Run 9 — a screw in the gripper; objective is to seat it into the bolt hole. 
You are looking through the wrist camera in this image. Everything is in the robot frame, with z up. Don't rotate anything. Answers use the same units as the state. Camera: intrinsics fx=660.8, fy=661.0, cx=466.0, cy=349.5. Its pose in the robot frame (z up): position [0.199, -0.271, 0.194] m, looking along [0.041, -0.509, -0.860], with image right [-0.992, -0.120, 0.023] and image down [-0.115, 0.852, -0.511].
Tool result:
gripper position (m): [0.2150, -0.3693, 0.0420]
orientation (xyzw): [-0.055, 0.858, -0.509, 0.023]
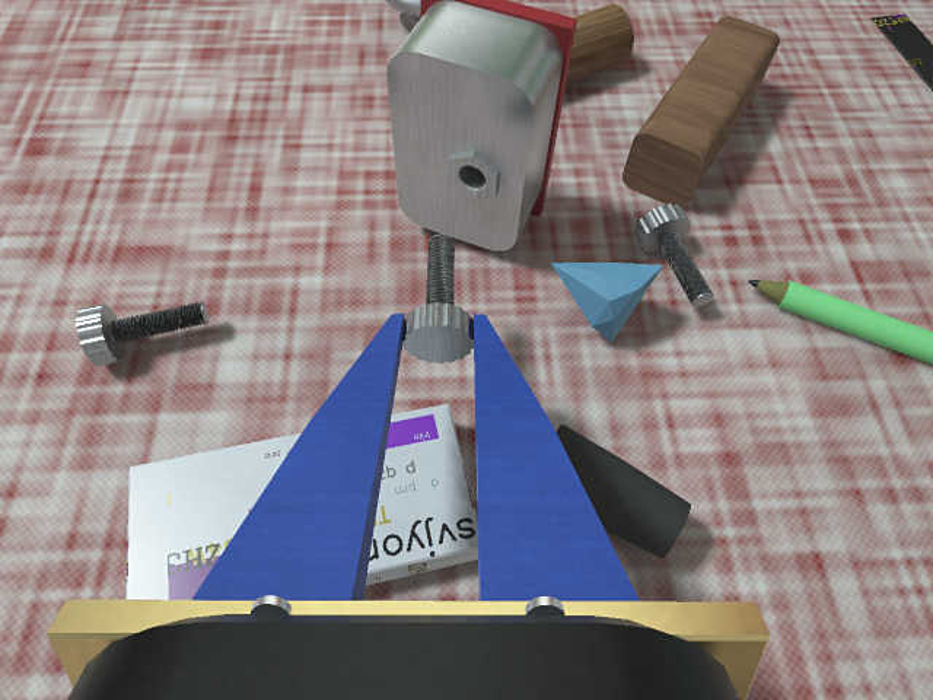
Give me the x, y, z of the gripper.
[0.2150, -0.3693, 0.0420]
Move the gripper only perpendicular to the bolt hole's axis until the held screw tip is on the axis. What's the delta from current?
[0.0018, -0.0005, -0.0002]
